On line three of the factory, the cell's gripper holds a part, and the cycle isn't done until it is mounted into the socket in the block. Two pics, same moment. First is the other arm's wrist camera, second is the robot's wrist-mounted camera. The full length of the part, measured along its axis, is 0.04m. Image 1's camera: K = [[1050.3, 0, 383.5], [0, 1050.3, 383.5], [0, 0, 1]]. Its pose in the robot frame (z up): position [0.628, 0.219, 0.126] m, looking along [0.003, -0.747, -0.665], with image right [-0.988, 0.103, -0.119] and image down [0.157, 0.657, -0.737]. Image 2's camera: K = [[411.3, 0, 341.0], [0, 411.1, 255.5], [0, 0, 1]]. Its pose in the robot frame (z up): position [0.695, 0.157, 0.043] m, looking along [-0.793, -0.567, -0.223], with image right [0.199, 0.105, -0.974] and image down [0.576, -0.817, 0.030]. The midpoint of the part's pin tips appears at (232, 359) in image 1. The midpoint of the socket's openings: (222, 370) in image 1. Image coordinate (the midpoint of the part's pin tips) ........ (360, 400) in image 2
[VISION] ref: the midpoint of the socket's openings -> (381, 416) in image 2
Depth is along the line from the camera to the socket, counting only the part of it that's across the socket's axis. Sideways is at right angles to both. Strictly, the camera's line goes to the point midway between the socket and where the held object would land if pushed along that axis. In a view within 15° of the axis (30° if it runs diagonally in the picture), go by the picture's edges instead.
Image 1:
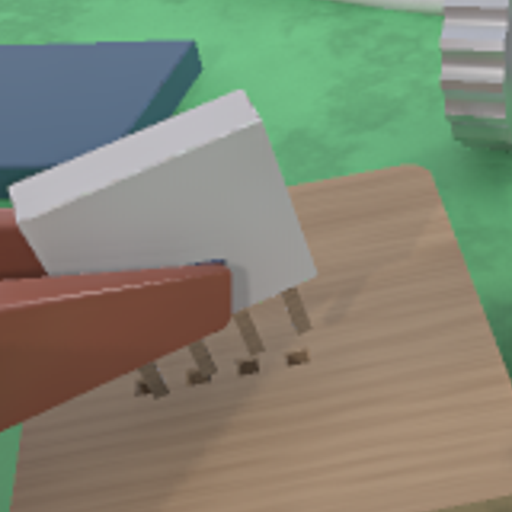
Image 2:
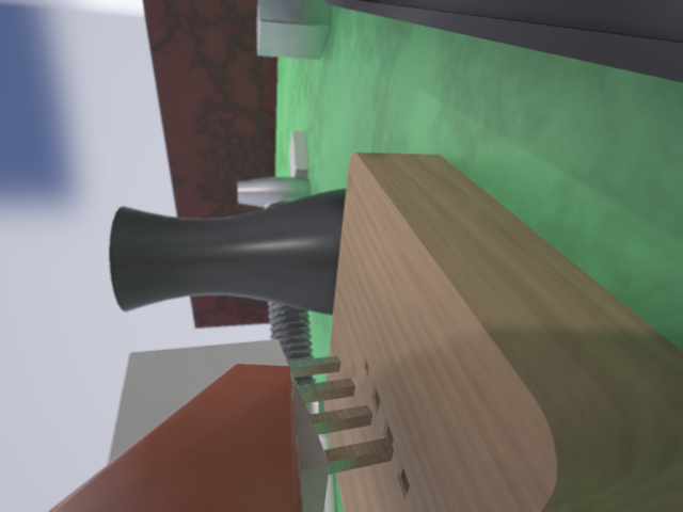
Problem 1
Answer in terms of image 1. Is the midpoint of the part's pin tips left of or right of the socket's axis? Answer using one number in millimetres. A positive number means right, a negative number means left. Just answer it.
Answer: 1.9

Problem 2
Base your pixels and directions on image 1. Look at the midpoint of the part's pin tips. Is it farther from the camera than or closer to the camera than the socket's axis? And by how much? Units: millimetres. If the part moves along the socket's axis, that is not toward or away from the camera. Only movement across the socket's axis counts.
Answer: closer, 2.7 mm

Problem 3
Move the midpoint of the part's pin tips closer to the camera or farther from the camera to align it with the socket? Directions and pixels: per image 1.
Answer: farther

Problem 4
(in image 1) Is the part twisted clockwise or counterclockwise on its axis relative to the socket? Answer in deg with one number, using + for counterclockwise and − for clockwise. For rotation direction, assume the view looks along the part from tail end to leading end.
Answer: 12

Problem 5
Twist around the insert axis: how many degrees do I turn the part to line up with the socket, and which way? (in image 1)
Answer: 12°, clockwise

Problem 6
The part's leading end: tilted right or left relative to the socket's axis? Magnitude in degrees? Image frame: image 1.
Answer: right, 7°

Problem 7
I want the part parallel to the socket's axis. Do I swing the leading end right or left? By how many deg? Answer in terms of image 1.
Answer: left, 7°

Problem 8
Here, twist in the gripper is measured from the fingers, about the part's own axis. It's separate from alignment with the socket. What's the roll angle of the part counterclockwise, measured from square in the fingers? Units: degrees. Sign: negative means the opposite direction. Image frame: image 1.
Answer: -9

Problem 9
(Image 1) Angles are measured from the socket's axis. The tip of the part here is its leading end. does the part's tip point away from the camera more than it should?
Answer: yes
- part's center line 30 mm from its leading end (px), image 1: (160, 210)
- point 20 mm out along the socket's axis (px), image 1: (192, 269)
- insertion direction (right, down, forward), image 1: [0.12, 0.74, 0.67]
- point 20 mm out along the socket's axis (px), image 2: (272, 430)
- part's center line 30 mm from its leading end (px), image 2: (186, 427)
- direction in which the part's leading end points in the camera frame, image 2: [0.93, -0.02, 0.36]
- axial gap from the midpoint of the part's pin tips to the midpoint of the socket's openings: 3.8 mm
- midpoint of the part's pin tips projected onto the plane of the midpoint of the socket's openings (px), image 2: (380, 398)
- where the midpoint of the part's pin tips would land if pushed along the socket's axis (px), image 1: (237, 377)
